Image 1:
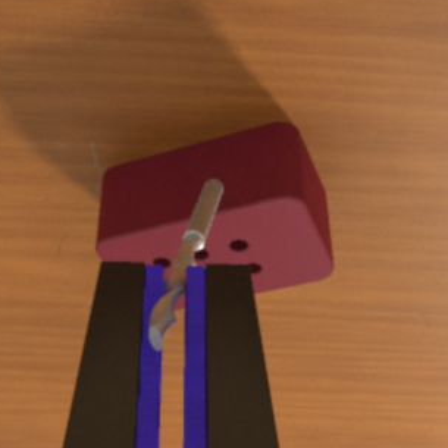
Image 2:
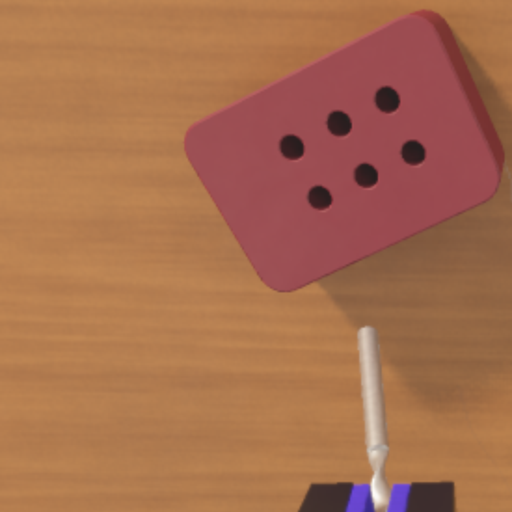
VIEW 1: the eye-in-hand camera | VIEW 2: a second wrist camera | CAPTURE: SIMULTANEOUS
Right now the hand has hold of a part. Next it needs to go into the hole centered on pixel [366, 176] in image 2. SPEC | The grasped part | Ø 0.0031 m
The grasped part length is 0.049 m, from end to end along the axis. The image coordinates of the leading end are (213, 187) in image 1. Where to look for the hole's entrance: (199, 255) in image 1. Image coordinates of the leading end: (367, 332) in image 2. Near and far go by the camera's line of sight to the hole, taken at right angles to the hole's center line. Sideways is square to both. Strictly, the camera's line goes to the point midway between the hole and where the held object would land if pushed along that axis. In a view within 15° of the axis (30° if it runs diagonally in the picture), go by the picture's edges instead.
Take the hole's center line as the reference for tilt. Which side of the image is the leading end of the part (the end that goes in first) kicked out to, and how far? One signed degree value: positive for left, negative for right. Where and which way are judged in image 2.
24°
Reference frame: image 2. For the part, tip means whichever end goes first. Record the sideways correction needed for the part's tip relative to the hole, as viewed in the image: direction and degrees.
Right, 24°
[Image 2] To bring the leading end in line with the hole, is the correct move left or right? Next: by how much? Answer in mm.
11.6 mm left
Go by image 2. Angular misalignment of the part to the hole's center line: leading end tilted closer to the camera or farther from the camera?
Closer
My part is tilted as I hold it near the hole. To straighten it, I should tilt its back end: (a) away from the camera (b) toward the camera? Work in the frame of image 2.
b
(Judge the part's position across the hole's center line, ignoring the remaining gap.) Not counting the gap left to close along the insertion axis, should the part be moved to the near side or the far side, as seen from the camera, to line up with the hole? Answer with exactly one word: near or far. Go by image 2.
near
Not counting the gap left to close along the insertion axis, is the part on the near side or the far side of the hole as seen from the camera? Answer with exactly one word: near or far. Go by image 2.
far
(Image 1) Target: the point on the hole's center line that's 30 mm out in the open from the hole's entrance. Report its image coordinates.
(198, 404)
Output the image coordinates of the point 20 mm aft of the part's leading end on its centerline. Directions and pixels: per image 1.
(195, 235)
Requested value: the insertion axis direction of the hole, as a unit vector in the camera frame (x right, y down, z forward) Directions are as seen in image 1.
[0.04, -0.79, 0.61]
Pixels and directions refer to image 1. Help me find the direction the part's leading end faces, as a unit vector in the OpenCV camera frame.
[0.19, -0.38, 0.90]
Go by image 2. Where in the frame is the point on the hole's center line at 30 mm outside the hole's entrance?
(323, 226)
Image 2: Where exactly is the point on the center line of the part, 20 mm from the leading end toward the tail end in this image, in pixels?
(377, 439)
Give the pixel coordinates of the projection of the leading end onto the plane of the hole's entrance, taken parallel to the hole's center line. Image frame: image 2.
(370, 326)
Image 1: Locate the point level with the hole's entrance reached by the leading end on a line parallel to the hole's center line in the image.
(213, 174)
